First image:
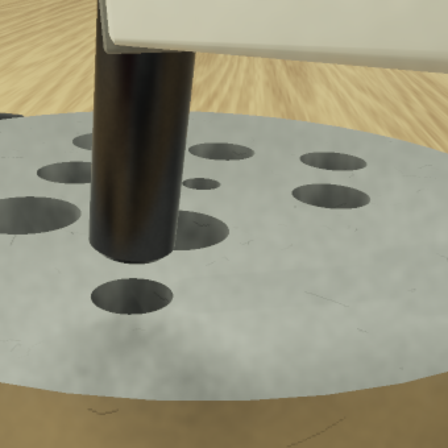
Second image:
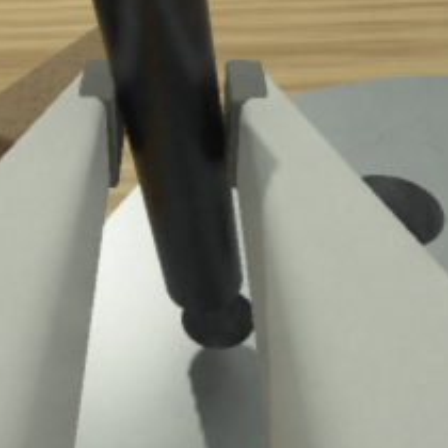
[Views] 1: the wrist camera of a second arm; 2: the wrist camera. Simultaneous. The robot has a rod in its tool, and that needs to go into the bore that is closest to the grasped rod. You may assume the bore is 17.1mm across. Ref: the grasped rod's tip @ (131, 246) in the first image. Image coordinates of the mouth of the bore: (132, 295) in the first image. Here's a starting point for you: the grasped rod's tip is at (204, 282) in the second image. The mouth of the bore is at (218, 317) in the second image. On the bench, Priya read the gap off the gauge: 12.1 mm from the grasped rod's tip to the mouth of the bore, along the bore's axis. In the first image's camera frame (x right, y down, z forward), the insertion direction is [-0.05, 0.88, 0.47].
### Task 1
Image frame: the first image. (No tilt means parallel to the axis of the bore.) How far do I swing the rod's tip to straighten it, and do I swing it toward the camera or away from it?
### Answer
5°, toward the camera

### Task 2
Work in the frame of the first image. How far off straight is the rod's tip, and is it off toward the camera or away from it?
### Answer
5°, away from the camera

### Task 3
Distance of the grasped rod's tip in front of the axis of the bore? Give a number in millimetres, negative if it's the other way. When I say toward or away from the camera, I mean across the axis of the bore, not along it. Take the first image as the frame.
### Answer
2.8

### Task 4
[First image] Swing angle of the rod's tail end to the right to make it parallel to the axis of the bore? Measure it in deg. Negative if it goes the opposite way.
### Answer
-5

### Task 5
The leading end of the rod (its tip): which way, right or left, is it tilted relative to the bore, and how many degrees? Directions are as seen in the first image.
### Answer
Left, 5°
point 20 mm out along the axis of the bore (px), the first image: (130, 203)
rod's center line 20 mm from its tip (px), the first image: (138, 149)
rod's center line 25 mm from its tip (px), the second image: (189, 204)
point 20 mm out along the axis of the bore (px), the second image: (216, 255)
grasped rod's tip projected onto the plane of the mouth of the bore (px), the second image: (206, 318)
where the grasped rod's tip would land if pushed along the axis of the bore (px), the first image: (133, 301)
